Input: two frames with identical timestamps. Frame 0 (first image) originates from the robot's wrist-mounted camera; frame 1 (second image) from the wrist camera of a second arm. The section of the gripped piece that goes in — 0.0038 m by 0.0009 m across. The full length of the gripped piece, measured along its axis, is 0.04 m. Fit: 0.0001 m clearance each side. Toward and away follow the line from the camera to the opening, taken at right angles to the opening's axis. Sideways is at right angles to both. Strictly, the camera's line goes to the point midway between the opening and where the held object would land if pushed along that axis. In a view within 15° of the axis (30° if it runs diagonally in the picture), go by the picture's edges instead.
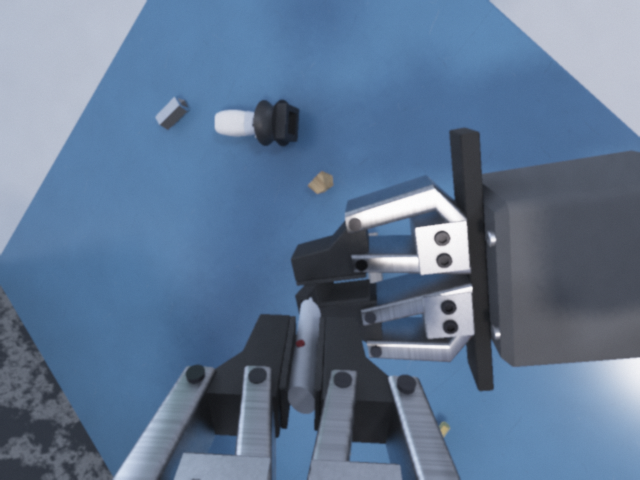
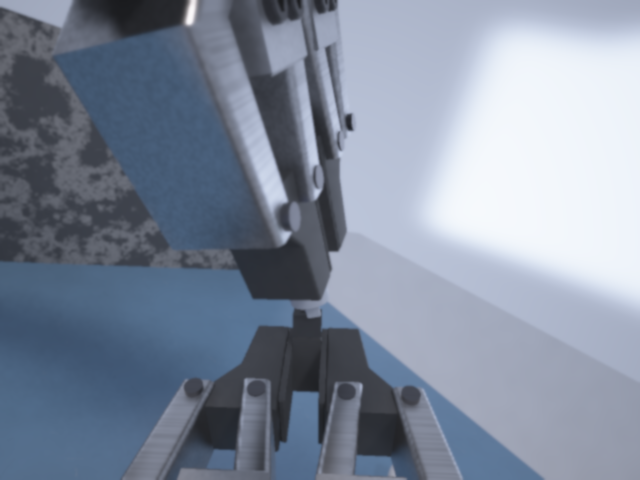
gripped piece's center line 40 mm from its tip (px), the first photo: [301, 398]
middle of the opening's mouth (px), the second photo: [307, 312]
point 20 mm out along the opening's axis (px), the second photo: [308, 242]
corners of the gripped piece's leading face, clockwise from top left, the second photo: [307, 316], [320, 314], [321, 316], [307, 318]
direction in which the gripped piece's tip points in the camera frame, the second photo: [0.18, 0.85, 0.50]

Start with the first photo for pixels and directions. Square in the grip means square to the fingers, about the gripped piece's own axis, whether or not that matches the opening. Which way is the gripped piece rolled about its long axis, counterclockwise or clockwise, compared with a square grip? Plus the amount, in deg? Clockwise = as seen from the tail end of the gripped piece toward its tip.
counterclockwise, 17°
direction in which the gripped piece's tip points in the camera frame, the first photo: [0.05, -0.50, 0.86]
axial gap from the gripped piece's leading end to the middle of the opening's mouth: 1 mm
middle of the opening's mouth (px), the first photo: [303, 305]
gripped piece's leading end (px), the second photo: [314, 316]
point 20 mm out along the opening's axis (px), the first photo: [276, 337]
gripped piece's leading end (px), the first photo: [311, 301]

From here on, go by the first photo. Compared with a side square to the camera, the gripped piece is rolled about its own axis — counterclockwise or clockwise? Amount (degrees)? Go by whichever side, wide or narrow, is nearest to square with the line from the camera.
Can't tell exactly from this view: somewhere between 5° counterclockwise and 35° counterclockwise. I'd look again from closer, or from another side.
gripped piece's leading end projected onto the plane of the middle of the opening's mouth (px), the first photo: [312, 300]

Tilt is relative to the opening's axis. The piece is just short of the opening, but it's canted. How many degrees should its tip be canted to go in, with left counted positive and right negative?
-20°
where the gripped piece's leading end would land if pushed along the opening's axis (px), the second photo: [314, 318]

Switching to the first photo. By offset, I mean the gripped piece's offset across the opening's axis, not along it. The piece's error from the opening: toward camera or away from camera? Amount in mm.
Toward camera, 4 mm.

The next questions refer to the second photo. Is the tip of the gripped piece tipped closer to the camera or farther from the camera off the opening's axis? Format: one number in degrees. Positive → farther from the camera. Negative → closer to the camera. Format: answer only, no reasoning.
18

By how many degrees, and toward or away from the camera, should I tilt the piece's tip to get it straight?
18 degrees, toward the camera.
